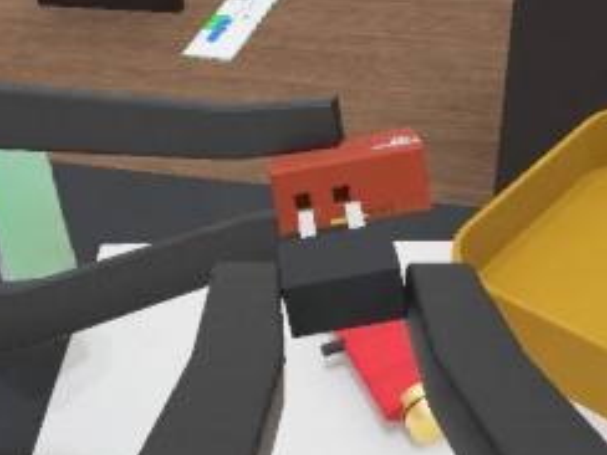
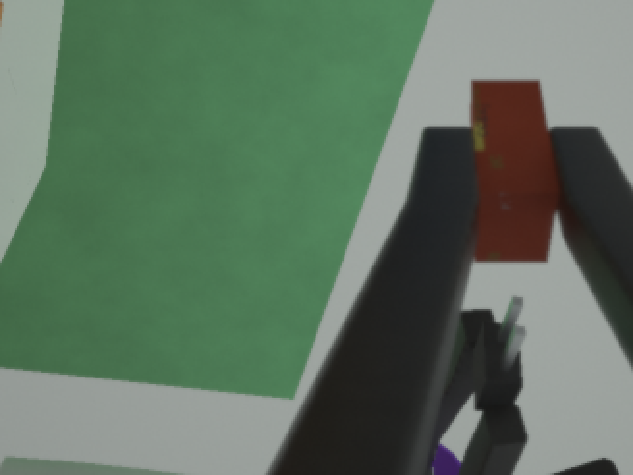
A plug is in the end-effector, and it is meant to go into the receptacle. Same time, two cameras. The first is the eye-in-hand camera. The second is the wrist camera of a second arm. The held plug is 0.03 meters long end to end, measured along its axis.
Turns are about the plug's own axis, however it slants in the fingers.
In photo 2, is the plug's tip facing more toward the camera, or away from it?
toward
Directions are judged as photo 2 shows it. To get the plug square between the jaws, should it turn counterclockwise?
yes
